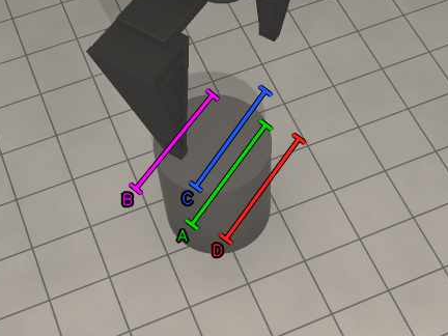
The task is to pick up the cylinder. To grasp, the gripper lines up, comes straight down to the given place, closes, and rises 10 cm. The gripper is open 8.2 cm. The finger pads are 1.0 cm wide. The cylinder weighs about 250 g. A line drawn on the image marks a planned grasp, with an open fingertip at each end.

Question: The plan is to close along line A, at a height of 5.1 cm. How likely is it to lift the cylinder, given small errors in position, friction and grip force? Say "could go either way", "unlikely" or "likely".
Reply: likely
